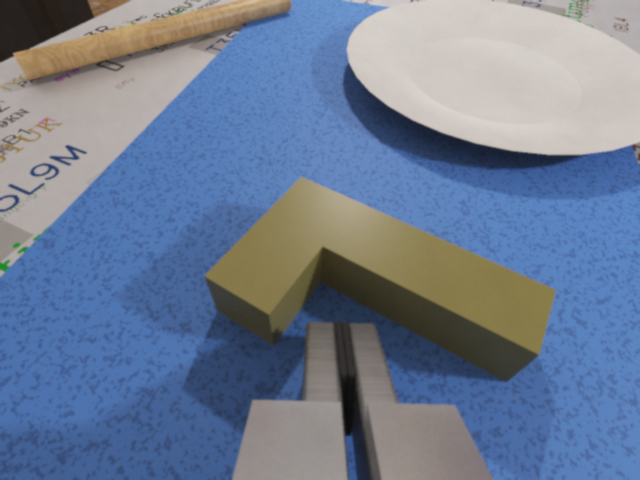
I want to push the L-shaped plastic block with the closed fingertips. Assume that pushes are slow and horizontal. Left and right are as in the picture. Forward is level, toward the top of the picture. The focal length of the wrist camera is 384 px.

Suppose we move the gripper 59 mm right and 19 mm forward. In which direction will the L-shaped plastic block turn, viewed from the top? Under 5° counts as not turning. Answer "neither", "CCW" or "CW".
CCW
